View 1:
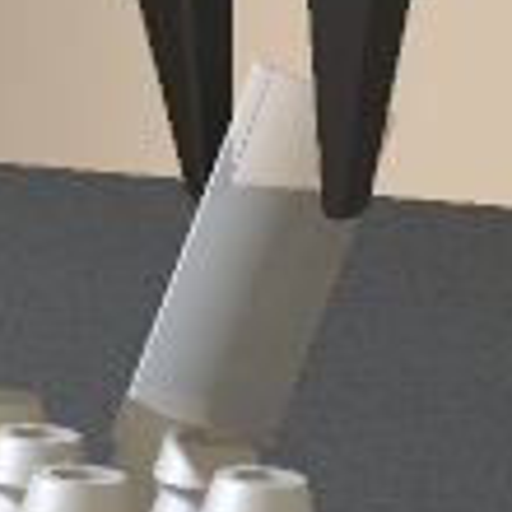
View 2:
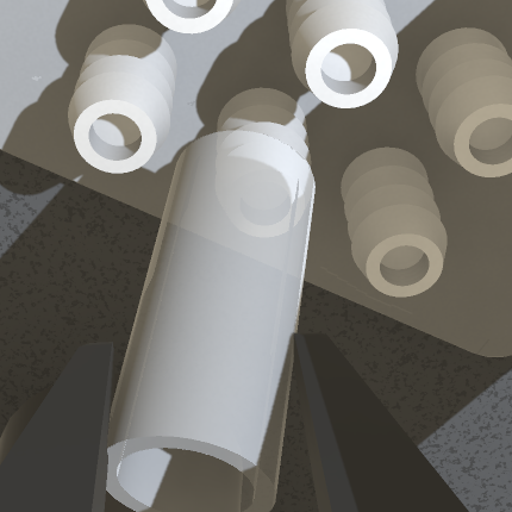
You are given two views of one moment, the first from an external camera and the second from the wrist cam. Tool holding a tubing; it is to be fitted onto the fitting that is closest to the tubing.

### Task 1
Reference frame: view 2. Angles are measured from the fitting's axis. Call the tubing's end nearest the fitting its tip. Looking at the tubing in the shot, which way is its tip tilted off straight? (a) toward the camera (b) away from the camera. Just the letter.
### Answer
a

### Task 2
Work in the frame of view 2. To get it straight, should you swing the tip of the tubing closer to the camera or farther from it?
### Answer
farther

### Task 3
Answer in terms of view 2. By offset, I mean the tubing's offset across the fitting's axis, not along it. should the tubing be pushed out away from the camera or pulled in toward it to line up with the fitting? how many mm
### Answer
pushed out away from the camera, 6.3 mm

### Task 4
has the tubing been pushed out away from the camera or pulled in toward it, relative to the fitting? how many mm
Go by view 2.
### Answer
pulled in toward the camera, 6.3 mm

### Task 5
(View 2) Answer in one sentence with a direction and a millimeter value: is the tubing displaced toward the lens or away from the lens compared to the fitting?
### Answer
It is displaced 6.3 mm toward the lens.

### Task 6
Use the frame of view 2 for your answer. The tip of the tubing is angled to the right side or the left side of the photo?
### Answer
It is angled to the right side.

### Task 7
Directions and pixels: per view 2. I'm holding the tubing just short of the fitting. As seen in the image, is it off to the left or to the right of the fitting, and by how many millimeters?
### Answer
To the left, 3.2 mm
